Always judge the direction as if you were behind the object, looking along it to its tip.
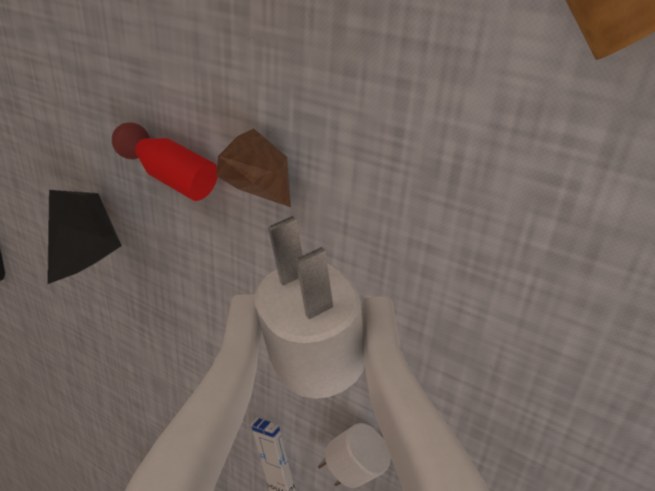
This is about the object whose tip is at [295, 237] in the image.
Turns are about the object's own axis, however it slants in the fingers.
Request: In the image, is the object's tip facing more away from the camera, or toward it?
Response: Toward
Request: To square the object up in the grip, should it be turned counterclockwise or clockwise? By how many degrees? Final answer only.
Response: 30° counterclockwise
